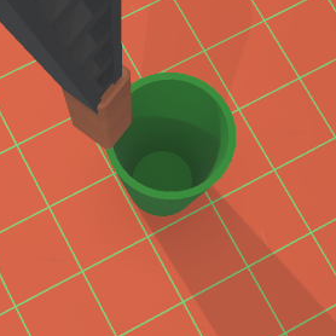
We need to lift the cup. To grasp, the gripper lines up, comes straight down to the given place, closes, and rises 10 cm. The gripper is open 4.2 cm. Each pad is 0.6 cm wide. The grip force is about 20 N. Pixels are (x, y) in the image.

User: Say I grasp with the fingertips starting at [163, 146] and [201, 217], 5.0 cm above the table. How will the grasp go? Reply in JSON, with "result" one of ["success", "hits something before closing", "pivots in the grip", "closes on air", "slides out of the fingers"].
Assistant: {"result": "success"}
